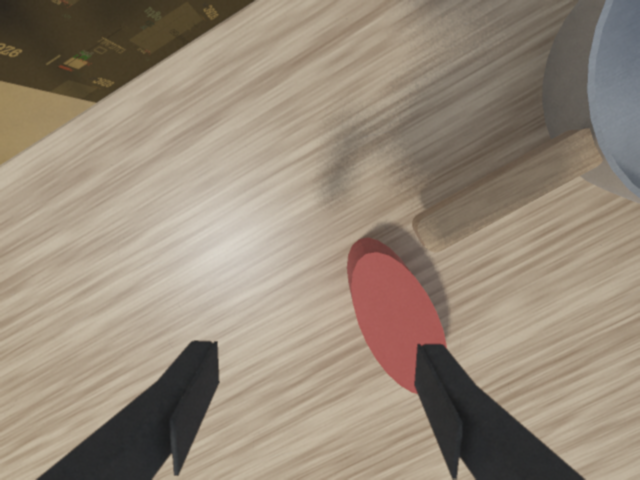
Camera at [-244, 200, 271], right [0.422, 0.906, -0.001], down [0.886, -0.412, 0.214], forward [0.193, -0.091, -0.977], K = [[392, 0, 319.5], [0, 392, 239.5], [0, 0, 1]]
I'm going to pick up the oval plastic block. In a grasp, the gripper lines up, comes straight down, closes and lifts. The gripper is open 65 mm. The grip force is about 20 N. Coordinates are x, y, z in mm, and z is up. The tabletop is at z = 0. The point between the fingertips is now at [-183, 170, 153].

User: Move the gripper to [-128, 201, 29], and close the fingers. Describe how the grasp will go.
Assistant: It's held firmly, and lifts cleanly.

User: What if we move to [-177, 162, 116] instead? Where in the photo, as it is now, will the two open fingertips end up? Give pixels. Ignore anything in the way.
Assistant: [230, 337] and [381, 339]

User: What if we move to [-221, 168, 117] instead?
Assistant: [194, 241] and [355, 243]

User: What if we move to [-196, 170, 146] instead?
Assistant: [206, 319] and [395, 322]

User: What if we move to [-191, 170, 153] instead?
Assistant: [208, 342] and [406, 345]
